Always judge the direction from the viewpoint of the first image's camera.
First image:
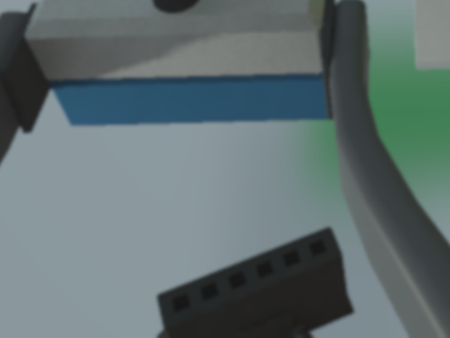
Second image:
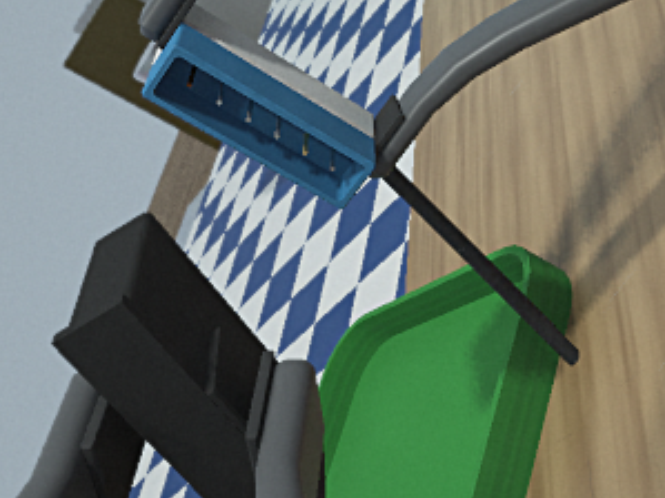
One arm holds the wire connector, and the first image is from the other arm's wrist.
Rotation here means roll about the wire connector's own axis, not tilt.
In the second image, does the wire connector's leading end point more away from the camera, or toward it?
away
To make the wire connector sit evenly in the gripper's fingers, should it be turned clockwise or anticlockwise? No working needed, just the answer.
anticlockwise
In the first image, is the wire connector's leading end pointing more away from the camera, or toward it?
toward
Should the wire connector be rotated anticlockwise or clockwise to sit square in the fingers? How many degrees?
anticlockwise, 27.3°
